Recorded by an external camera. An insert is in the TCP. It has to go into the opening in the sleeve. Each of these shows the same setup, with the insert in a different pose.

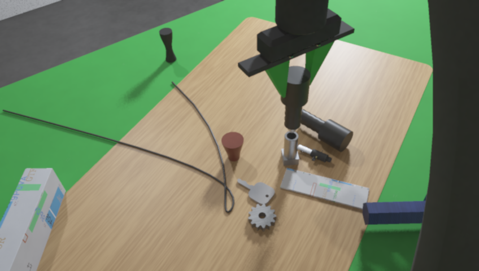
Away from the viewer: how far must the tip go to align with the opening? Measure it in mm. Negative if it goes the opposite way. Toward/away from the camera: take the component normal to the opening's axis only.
0.0
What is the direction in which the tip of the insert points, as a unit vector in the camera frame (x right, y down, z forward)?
[0.04, 0.69, 0.72]

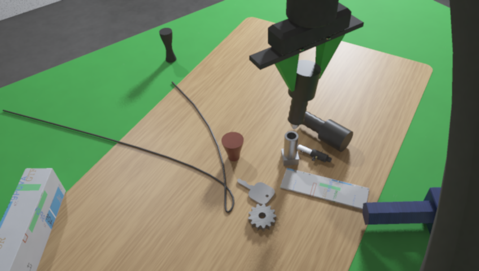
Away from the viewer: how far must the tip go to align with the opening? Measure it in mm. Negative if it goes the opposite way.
-4.2
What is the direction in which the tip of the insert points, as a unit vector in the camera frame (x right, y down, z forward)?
[-0.06, 0.73, 0.68]
